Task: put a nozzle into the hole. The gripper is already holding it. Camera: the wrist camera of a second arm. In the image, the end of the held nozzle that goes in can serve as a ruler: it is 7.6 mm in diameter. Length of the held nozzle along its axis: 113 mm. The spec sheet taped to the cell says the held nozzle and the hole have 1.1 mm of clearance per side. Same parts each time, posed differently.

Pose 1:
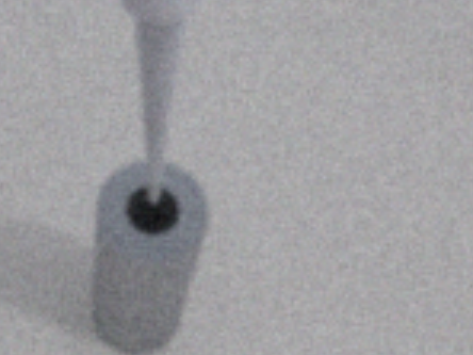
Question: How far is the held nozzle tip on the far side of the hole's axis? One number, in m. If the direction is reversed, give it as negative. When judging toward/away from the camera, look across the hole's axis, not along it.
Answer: 0.001
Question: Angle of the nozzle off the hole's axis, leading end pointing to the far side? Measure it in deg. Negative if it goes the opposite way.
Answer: -4
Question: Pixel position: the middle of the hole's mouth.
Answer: [152, 209]
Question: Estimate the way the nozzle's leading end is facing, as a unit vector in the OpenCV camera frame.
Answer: [0.03, 0.51, 0.86]

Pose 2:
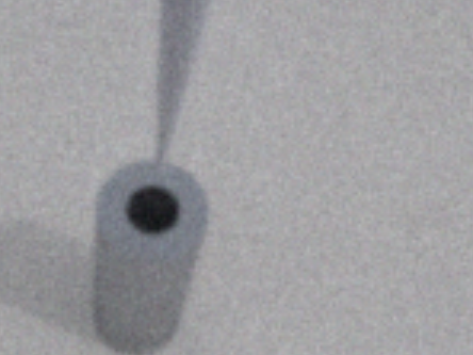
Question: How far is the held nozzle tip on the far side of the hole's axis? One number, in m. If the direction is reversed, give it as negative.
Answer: 0.000
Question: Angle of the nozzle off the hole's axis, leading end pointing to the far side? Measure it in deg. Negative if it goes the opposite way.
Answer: 0
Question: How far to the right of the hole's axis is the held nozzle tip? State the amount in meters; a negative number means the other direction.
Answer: 0.000
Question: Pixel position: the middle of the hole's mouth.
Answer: [152, 209]
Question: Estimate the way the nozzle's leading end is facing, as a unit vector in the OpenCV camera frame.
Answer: [-0.02, 0.44, 0.90]

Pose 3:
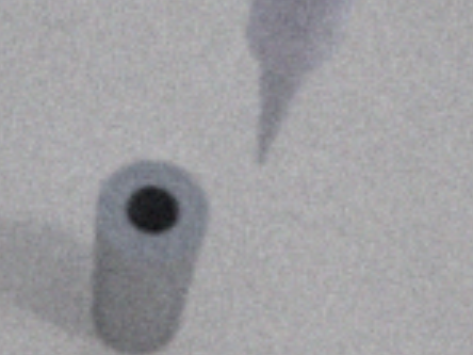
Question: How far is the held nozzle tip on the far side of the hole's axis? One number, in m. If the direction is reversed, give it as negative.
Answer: 0.009
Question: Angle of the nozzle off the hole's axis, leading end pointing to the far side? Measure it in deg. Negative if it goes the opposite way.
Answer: 13
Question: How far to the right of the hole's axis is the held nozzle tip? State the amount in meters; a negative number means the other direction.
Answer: 0.016
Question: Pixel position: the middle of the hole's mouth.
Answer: [152, 209]
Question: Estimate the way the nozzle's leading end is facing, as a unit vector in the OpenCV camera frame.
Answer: [0.08, 0.25, 0.96]

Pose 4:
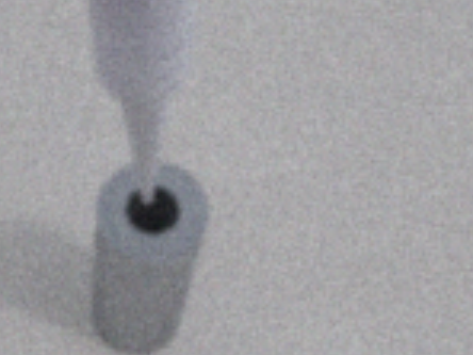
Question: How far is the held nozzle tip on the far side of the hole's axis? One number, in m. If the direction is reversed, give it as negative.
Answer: -0.003
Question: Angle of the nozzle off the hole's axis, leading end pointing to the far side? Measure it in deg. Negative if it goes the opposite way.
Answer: 9
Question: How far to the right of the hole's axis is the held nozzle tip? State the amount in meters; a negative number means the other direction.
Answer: -0.001
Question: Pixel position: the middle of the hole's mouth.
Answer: [152, 209]
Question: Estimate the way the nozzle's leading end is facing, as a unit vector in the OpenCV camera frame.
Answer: [0.05, 0.30, 0.95]

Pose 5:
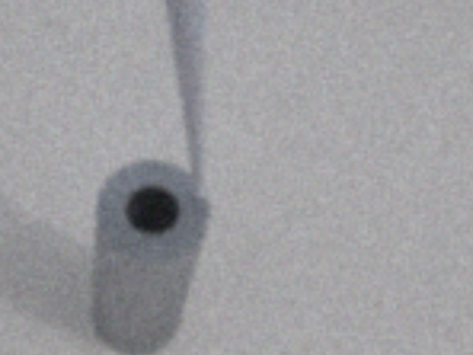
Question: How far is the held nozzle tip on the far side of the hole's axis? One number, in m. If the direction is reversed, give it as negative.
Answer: 0.004
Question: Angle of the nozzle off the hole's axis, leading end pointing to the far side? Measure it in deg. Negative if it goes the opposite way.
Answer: -17
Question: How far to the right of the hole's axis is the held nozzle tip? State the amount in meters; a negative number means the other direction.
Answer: 0.008
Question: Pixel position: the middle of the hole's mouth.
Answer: [152, 209]
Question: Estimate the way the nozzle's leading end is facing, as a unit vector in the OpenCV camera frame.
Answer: [0.12, 0.71, 0.70]

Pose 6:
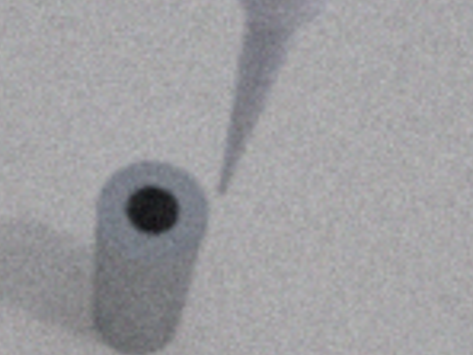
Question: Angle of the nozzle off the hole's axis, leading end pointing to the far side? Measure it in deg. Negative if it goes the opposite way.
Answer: 0
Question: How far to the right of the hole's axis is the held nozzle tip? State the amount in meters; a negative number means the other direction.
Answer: 0.011
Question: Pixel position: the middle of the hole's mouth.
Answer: [152, 209]
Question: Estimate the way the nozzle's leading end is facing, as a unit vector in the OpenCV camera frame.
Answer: [-0.03, 0.45, 0.90]

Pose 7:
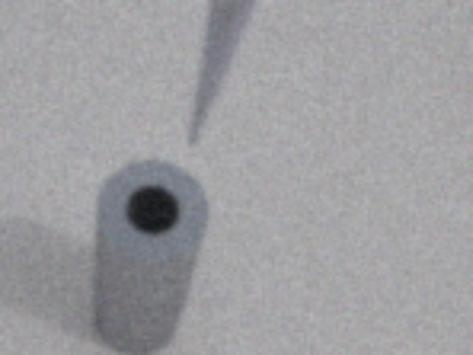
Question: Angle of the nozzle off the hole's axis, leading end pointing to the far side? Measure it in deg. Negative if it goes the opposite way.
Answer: 2
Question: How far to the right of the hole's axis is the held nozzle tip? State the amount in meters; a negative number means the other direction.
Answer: 0.004
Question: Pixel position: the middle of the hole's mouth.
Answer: [152, 209]
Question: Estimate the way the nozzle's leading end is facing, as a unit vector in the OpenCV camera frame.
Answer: [-0.05, 0.40, 0.91]
